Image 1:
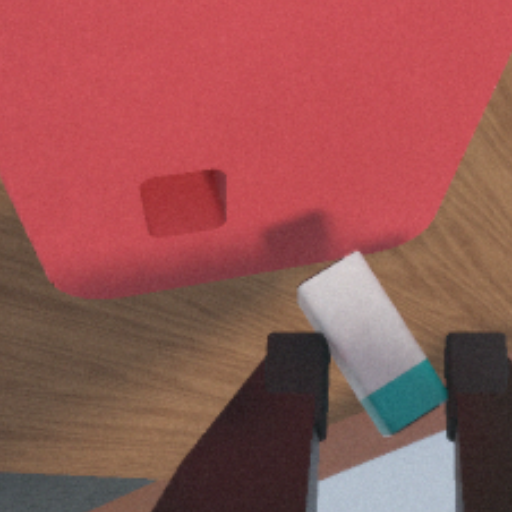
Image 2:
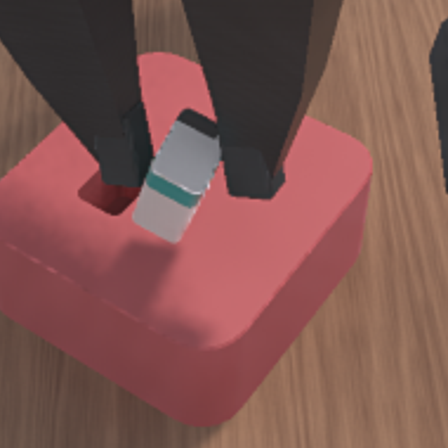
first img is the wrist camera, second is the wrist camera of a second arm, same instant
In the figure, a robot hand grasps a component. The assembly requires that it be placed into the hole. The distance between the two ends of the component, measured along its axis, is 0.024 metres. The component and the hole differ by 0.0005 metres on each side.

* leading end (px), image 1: x=325, y=276
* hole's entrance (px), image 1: x=185, y=205
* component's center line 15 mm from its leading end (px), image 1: x=381, y=363
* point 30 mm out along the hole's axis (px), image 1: x=238, y=411
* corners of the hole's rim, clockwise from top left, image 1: x=137, y=179, x=226, y=167, x=226, y=227, x=149, y=239
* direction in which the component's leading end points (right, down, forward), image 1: [-0.54, -0.84, -0.03]
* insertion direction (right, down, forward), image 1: [-0.29, -0.93, 0.24]
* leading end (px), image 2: x=169, y=202
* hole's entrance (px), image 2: x=117, y=183
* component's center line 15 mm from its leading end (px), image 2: x=183, y=171
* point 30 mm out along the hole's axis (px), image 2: x=111, y=74
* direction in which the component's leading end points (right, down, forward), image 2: [-0.13, 0.42, 0.90]
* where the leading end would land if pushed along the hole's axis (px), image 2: x=170, y=240
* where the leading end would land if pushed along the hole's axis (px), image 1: x=306, y=209
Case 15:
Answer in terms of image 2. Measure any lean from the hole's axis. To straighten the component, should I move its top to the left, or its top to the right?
Top to the left
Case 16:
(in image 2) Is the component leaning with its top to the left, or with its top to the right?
Top to the right
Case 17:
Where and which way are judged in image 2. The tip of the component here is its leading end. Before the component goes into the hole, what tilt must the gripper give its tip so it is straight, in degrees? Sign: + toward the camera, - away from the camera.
+20°
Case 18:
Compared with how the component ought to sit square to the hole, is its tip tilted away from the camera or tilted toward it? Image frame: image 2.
Away from the camera
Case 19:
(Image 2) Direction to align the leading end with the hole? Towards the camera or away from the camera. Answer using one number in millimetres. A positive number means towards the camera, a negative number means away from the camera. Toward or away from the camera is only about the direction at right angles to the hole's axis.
-15.5
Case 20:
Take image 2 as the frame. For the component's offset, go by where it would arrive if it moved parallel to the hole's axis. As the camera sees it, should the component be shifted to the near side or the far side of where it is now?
the far side
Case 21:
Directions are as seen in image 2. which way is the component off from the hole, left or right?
right
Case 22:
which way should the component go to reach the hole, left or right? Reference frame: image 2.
left
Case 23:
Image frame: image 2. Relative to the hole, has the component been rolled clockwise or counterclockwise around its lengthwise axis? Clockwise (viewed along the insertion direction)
counterclockwise
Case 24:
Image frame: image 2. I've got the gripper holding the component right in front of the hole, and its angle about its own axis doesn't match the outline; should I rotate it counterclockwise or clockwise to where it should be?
Rotate it 10° clockwise.
